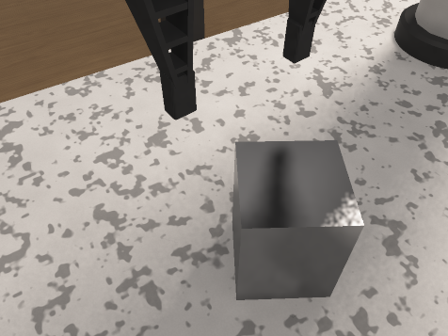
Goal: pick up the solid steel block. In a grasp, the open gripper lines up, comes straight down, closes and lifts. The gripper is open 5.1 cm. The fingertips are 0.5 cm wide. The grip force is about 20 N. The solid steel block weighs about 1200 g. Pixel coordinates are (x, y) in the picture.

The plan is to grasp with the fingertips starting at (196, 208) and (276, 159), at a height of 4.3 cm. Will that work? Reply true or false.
false
